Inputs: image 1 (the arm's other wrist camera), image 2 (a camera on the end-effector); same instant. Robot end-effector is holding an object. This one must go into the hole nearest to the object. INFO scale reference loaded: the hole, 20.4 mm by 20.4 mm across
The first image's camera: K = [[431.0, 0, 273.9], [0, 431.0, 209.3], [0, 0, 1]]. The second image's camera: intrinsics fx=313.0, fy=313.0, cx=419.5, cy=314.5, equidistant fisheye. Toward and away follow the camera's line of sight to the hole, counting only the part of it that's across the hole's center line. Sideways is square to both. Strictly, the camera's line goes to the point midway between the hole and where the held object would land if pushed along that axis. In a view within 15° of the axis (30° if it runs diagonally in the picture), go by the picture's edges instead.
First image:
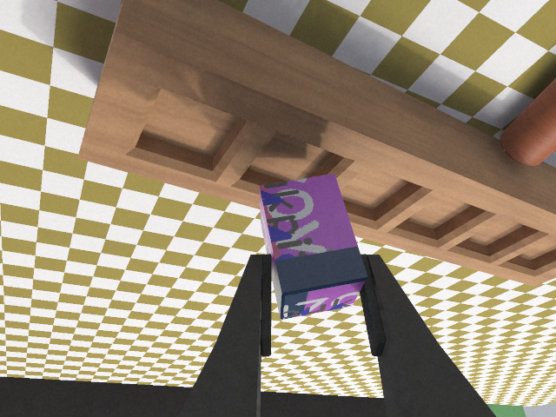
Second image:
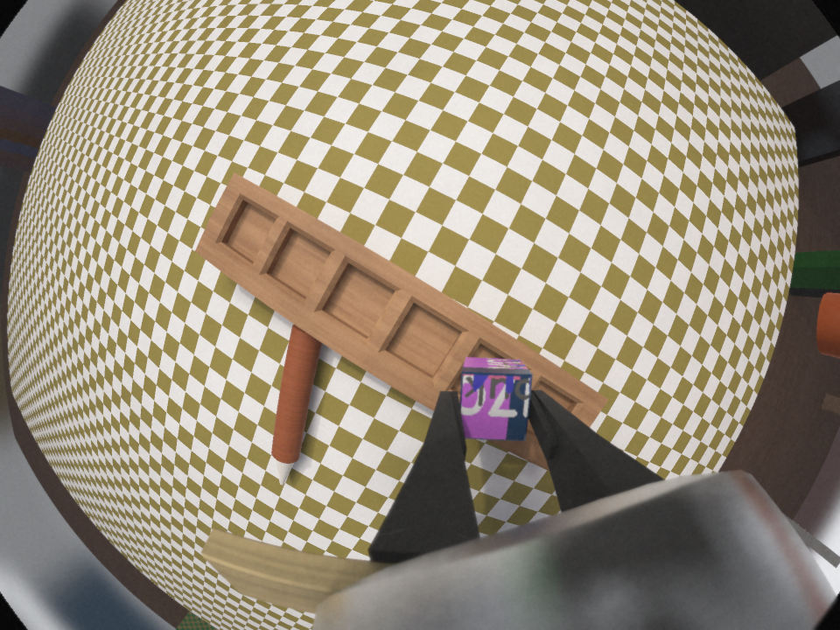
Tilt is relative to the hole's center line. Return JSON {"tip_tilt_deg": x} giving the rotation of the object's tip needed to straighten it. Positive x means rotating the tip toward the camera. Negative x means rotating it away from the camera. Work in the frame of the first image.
{"tip_tilt_deg": -5}
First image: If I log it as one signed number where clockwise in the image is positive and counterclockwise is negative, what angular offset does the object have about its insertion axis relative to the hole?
-30°
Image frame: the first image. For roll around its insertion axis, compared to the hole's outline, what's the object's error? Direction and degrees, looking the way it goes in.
Counterclockwise 30°
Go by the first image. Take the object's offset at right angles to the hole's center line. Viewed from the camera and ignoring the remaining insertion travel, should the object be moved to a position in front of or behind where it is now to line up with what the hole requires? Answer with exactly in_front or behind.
in_front
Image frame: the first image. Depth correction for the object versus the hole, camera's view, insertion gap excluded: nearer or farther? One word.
nearer
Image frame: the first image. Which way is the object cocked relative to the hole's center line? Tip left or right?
left
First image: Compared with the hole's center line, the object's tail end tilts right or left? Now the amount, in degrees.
right, 8°
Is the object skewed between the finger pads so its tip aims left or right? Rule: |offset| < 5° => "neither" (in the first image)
left
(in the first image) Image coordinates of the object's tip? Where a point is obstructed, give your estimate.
(294, 198)
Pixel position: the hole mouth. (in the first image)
(291, 173)
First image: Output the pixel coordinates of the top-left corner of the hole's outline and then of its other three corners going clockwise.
(277, 137), (345, 162), (302, 203), (239, 184)
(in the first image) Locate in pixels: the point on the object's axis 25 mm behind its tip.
(318, 289)
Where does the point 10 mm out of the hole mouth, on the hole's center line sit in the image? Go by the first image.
(293, 204)
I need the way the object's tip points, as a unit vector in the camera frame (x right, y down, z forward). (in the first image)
[-0.19, -0.85, 0.49]
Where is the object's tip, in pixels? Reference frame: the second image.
(491, 384)
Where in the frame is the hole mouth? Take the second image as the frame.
(489, 381)
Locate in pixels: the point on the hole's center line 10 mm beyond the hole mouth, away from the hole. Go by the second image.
(493, 390)
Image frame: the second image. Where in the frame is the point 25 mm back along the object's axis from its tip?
(494, 405)
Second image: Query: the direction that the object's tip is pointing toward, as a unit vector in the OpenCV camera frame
[0.19, -0.01, 0.98]
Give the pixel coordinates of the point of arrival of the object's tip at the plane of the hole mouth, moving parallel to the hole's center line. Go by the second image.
(487, 378)
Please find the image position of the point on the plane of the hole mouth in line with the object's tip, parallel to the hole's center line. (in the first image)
(292, 176)
